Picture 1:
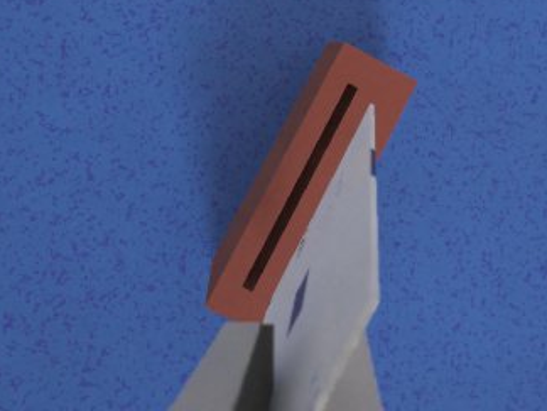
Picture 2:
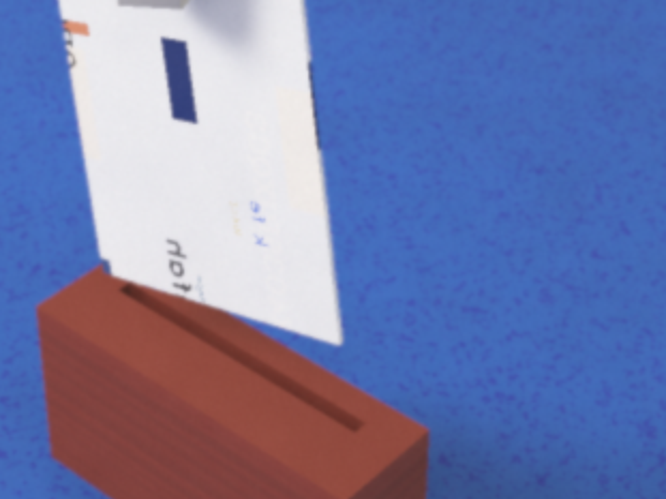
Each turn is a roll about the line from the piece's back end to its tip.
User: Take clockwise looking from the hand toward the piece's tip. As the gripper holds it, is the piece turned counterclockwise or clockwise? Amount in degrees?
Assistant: Clockwise, 27°
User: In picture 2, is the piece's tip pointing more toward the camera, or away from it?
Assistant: Away
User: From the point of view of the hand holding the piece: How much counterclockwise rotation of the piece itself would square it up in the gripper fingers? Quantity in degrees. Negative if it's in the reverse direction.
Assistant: 27
